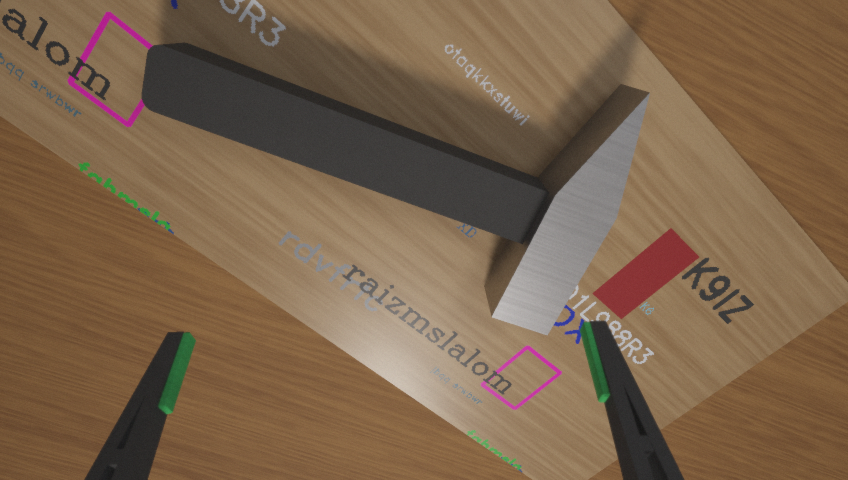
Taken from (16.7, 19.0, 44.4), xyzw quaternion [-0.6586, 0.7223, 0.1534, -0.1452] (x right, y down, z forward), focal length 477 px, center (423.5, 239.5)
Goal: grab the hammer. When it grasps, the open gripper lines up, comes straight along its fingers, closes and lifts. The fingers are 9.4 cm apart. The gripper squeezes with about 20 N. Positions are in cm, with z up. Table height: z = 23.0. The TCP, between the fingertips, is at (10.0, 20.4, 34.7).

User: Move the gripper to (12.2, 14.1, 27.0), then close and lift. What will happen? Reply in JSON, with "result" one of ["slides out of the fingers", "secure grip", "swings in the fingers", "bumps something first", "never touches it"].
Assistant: {"result": "never touches it"}
